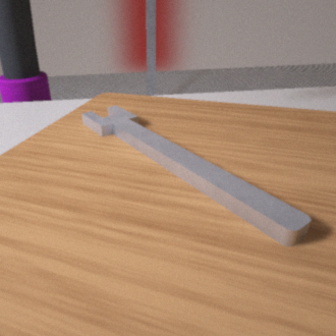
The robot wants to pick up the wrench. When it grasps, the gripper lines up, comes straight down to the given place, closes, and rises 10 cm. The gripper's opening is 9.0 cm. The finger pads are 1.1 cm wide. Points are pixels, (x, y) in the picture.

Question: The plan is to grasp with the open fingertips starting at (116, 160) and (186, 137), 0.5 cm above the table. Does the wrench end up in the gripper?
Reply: Yes
